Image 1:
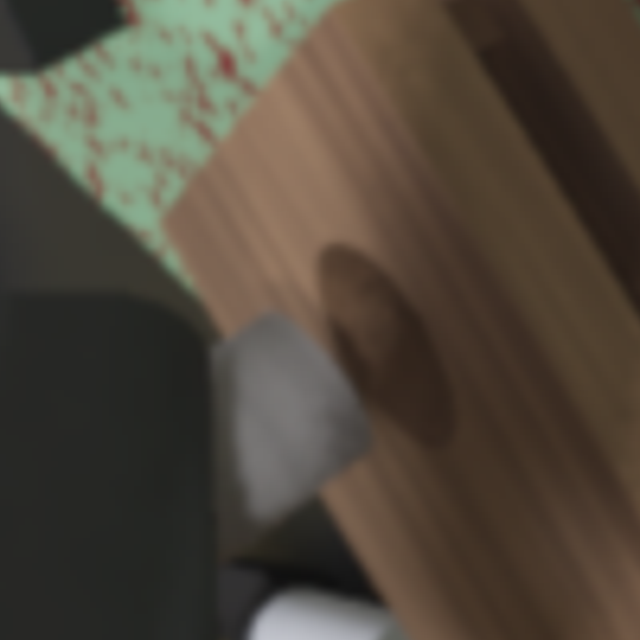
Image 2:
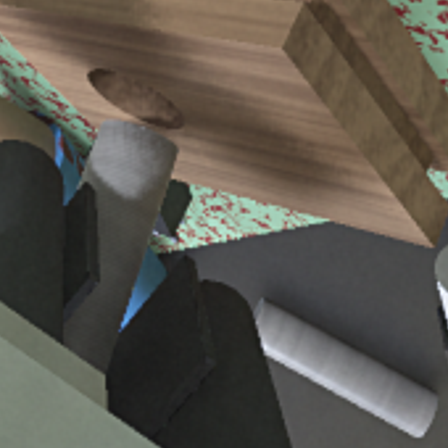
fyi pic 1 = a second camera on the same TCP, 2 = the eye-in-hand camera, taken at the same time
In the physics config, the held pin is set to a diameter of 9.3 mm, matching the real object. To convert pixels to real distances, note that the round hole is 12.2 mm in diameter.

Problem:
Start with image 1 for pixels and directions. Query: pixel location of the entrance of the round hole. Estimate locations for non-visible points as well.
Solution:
[385, 346]

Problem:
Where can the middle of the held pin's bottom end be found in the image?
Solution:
[317, 381]

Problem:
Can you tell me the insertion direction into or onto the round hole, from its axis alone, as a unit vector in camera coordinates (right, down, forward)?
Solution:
[0.84, -0.47, 0.27]

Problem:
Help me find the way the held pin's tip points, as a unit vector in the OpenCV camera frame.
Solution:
[0.80, -0.57, 0.20]

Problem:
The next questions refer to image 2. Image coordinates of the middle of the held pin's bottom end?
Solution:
[139, 138]

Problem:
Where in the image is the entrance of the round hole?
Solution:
[135, 99]

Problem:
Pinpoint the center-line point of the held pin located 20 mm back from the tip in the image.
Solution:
[79, 312]

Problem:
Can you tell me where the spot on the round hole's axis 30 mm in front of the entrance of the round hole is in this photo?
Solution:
[3, 351]

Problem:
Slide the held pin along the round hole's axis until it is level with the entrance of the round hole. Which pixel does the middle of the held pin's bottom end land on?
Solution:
[150, 117]

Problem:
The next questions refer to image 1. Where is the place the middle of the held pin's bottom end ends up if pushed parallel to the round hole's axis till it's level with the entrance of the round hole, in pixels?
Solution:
[359, 356]

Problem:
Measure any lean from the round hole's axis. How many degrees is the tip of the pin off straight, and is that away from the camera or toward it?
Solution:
5°, toward the camera

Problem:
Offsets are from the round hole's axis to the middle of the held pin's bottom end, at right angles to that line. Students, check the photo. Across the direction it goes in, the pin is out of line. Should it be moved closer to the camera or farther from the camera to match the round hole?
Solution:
Closer

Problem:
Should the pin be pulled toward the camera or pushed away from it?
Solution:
pulled

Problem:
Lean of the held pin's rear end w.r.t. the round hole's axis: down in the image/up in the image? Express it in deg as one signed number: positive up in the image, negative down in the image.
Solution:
-6

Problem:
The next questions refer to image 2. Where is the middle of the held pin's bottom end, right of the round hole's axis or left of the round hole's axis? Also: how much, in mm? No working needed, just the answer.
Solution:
right, 2.4 mm

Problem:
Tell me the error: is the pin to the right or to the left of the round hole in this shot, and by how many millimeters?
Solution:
To the right, 2.4 millimeters
